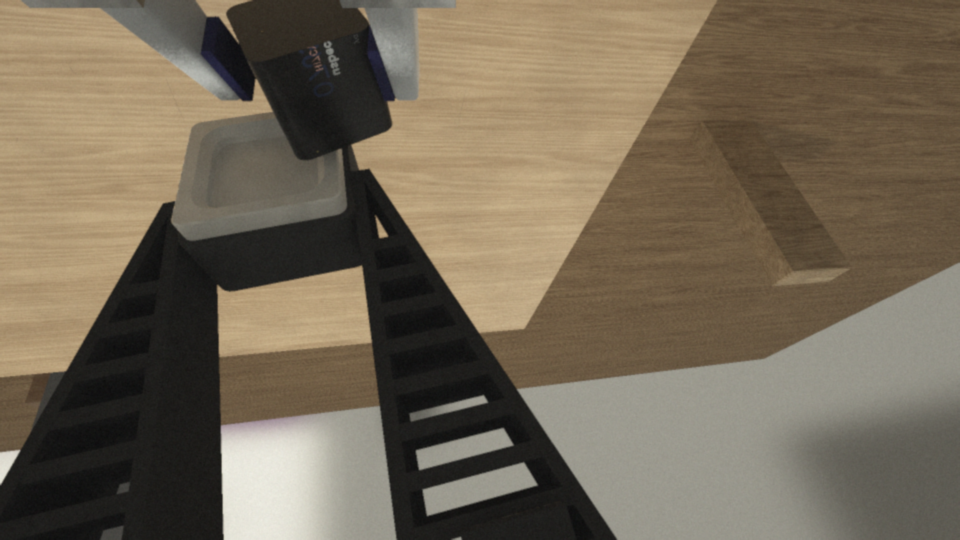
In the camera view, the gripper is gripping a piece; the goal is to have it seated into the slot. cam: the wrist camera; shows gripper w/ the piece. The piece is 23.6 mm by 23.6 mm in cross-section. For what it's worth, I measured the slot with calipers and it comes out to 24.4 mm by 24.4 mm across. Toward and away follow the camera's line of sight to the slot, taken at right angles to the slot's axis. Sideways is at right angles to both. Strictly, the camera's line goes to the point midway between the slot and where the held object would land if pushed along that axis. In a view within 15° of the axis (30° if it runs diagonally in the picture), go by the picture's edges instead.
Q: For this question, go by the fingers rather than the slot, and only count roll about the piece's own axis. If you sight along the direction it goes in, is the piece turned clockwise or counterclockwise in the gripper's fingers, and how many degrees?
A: Counterclockwise, 29 degrees
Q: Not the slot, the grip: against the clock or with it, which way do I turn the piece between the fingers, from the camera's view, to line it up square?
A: with
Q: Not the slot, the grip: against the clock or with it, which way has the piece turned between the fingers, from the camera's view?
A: against
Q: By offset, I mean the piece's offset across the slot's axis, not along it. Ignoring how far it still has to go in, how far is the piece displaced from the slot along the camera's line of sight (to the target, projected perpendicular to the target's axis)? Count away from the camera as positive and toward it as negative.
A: +2.8 mm
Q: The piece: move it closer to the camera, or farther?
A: Closer
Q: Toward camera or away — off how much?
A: 2.8 mm away from the camera.
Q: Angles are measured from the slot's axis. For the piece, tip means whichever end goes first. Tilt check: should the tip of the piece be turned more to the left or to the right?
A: left
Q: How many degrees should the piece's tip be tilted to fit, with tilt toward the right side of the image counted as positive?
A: -2°
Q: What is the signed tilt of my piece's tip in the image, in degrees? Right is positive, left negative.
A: 2°
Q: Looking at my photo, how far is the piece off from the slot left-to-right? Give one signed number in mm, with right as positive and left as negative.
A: +18.8 mm
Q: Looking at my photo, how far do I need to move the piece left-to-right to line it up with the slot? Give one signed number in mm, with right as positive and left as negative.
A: -18.8 mm
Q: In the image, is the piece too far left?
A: No
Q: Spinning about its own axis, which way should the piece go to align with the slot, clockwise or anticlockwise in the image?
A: It should go clockwise.
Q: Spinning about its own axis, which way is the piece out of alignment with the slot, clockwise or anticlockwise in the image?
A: It's out anticlockwise.
